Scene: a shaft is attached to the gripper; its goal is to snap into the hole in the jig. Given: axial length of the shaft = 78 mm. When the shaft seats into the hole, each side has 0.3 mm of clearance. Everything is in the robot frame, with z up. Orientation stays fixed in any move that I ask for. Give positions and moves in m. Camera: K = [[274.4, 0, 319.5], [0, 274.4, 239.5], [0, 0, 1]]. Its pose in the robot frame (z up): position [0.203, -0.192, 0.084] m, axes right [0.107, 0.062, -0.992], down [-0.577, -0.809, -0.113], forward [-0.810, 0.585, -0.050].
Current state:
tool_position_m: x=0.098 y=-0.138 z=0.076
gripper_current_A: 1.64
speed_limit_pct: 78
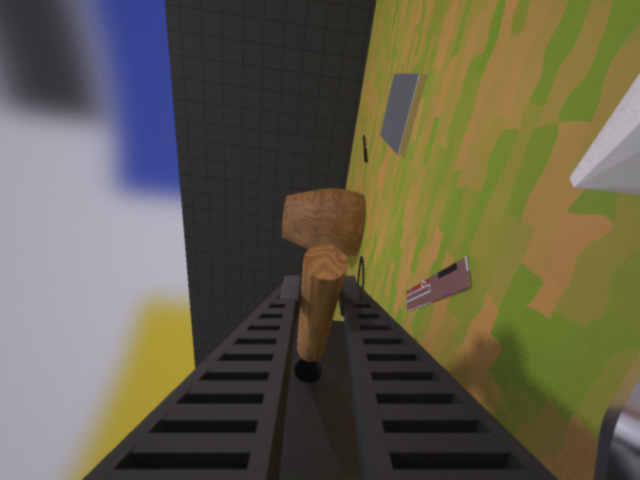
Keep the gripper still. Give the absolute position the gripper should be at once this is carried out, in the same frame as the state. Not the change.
x=0.098 y=-0.138 z=0.076

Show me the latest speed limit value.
78%
